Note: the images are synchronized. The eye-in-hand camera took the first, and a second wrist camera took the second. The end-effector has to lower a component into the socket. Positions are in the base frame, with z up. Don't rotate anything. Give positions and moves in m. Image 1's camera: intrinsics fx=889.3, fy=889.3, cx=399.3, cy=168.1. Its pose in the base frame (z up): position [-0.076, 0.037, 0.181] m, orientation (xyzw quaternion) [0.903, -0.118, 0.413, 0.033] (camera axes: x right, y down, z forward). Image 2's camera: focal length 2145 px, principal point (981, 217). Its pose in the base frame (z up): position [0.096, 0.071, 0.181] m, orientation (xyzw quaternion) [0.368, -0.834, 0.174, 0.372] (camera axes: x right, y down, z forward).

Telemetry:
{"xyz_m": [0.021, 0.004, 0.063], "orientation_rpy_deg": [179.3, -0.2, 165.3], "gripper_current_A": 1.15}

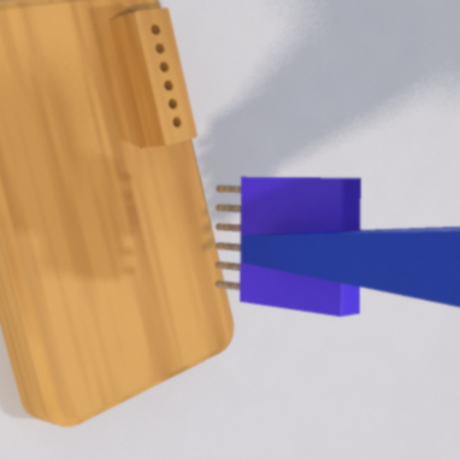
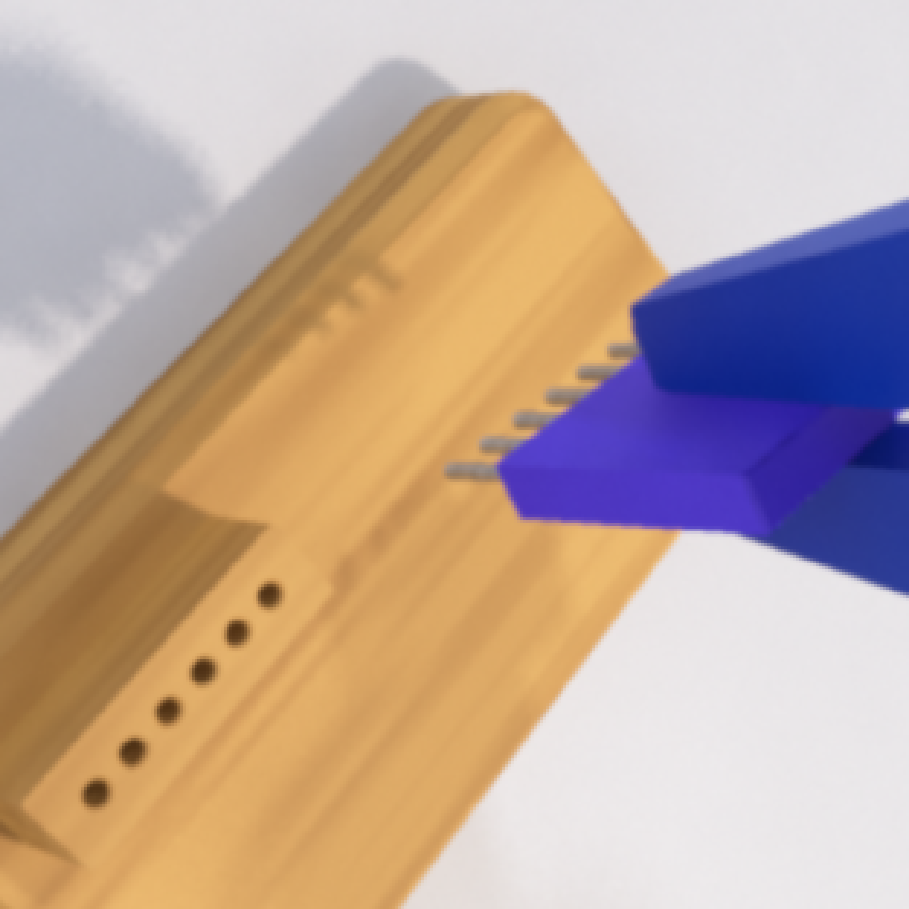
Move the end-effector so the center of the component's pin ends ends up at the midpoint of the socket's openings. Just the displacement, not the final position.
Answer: [0.002, 0.030, -0.008]
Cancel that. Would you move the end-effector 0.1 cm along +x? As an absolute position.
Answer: [0.022, 0.004, 0.063]
